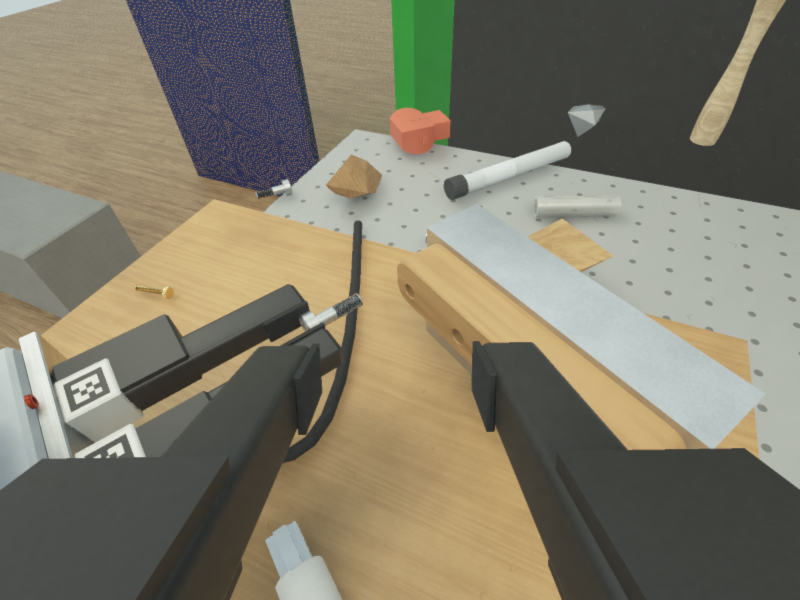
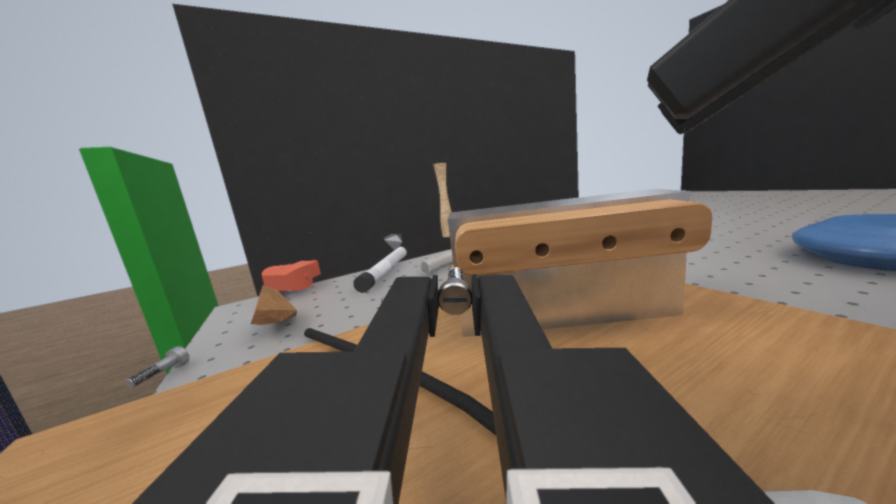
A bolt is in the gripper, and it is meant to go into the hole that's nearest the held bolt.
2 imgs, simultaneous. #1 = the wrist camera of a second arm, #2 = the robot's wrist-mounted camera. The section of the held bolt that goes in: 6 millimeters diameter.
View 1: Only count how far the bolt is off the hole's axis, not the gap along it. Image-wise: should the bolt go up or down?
Down
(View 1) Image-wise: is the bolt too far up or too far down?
Too far up
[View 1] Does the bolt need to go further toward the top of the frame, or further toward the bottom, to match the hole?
Further toward the bottom
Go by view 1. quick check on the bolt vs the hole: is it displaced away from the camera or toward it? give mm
away from the camera, 6.5 mm
